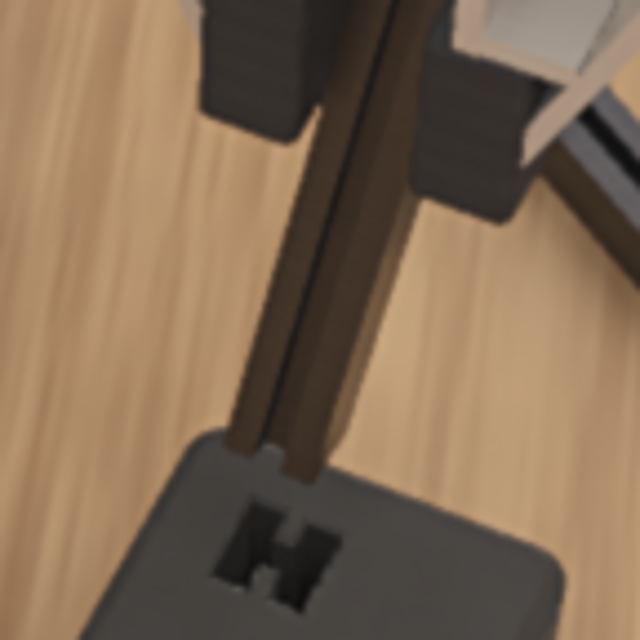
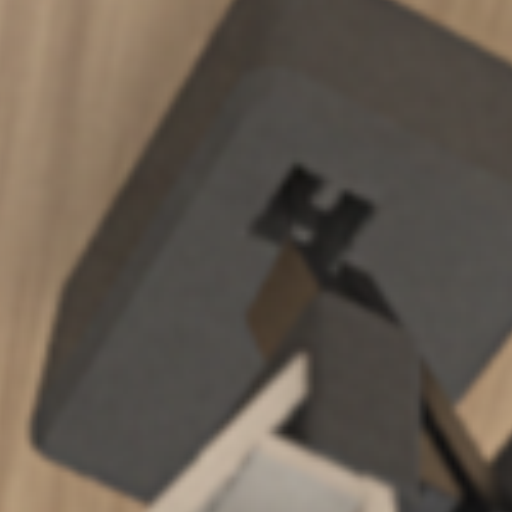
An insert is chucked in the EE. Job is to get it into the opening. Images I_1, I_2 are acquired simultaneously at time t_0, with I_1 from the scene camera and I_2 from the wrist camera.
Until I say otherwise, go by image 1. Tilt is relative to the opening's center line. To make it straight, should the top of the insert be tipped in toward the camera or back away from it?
It should be tipped 16 degrees in toward the camera.
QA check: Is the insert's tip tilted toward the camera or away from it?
The tip is tilted 16° toward the camera.
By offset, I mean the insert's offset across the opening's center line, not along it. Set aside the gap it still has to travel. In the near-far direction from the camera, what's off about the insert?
It's too far from the camera.
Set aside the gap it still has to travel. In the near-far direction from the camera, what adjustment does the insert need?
Move it nearer the camera.
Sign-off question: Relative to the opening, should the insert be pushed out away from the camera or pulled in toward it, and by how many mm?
In toward the camera, 1.5 mm
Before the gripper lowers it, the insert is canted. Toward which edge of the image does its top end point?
Right
